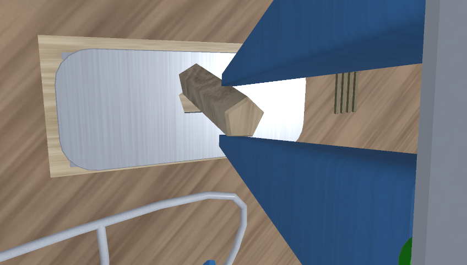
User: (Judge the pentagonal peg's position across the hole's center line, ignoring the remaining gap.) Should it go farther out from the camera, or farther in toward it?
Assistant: Farther out from the camera, 6.9 mm.

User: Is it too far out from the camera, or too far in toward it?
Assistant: Too far in toward the camera, 6.9 mm.

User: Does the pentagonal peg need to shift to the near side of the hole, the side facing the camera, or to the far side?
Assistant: far

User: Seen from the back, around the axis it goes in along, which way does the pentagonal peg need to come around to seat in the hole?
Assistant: Counterclockwise

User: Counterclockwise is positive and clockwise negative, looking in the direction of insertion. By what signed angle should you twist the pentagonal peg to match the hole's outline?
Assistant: +3°

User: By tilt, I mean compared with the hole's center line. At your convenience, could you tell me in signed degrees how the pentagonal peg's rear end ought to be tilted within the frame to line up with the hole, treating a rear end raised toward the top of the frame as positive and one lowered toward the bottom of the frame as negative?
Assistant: +11°

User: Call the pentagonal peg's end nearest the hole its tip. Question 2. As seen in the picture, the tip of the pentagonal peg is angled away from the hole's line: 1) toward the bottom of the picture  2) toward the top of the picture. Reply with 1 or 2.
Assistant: 2

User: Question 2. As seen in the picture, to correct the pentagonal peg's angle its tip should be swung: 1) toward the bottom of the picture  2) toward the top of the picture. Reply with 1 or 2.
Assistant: 1

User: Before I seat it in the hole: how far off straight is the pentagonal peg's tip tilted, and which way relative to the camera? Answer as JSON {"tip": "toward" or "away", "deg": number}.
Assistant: {"tip": "toward", "deg": 3}

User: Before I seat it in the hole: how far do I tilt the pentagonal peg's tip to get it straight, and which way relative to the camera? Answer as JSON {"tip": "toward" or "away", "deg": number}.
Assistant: {"tip": "away", "deg": 3}

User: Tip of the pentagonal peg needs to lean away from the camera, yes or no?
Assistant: Yes

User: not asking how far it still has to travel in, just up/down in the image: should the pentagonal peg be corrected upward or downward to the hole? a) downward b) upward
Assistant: a

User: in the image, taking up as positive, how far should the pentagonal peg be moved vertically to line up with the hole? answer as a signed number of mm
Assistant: -9.1 mm

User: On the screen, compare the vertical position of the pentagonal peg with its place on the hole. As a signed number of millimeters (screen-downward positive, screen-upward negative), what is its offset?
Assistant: -9.1 mm
